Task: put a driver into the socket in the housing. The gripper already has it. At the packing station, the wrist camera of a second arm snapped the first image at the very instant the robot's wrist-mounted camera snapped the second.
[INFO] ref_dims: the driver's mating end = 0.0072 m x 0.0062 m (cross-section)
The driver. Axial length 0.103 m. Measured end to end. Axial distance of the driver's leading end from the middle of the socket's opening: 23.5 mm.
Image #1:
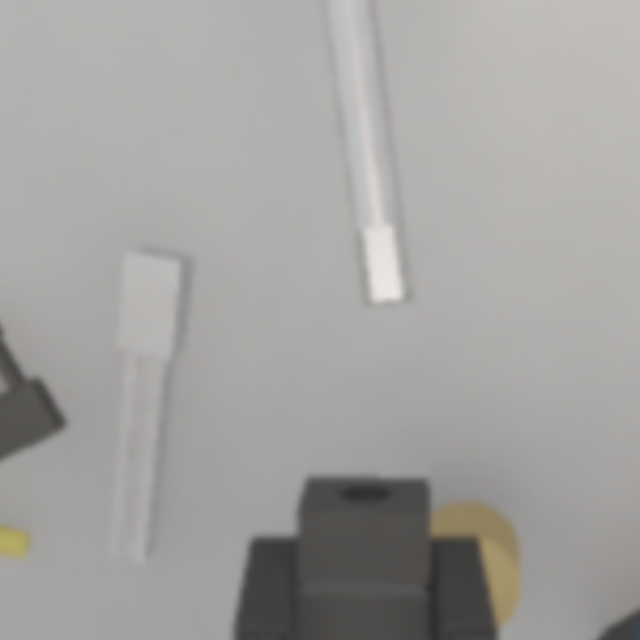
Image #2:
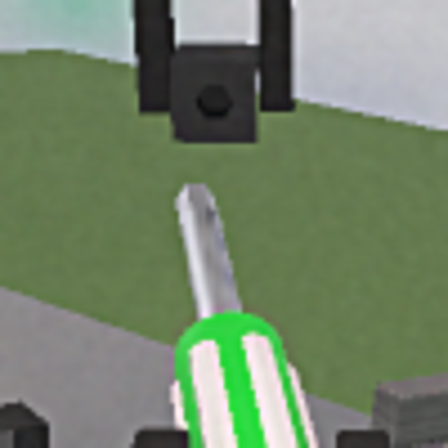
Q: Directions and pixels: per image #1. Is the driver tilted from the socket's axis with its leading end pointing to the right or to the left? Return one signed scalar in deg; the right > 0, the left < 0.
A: 8
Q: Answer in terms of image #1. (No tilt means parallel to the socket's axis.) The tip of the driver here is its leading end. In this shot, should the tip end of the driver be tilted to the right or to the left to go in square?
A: It should be tilted to the left.
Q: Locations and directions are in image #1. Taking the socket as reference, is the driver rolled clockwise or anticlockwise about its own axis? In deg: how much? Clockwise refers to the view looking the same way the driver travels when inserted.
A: Unclear from this view: probably between 17° clockwise and 12° anticlockwise. A closer look or another angle would help.
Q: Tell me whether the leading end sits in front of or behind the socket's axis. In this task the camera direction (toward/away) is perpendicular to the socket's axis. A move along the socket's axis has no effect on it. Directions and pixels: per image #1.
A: behind
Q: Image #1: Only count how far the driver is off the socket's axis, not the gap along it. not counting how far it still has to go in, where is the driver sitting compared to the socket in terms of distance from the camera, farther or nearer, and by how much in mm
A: farther, 13 mm
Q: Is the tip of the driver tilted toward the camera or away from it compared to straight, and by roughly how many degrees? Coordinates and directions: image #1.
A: Toward the camera, 12°
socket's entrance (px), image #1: (365, 493)
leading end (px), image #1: (389, 303)
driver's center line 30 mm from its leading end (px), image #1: (359, 80)
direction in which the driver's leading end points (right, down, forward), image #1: [0.14, 0.98, 0.12]
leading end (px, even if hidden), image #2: (195, 198)
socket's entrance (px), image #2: (214, 102)
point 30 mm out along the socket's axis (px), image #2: (207, 136)
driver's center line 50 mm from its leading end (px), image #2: (226, 347)
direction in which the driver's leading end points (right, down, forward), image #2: [-0.19, -0.59, 0.78]
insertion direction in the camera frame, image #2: [-0.05, -0.43, 0.90]
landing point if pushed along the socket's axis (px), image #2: (201, 167)
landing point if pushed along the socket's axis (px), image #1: (388, 467)
